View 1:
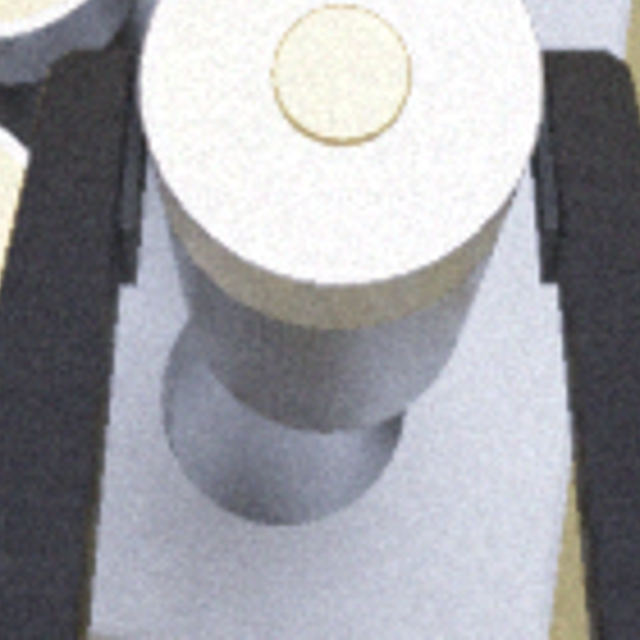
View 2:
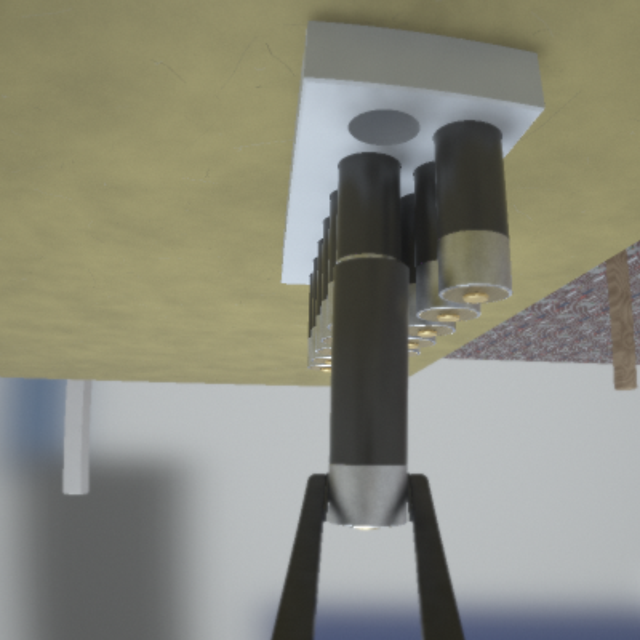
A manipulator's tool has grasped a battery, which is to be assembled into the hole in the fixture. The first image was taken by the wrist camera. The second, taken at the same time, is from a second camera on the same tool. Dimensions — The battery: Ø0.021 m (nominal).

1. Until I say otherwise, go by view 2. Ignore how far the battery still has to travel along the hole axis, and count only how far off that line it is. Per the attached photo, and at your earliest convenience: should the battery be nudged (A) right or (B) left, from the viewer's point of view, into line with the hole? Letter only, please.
A

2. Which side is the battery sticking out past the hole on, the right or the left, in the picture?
left

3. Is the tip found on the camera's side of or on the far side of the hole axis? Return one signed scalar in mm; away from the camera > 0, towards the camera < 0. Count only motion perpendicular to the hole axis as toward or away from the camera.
2.7

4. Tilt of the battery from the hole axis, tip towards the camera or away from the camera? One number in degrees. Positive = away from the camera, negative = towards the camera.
0
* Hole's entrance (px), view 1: [283, 396]
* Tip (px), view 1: [326, 286]
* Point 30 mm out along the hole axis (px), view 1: [279, 350]
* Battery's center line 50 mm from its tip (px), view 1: [336, 154]
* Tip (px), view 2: [371, 268]
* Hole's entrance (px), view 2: [384, 128]
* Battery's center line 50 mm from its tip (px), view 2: [368, 448]
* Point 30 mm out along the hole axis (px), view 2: [384, 219]
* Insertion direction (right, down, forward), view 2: [0.01, -0.99, 0.14]
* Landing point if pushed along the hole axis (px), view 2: [371, 132]
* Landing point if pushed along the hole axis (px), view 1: [325, 363]

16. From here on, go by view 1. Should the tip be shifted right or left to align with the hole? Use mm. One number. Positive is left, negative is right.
3.7

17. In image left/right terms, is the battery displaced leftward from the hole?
No
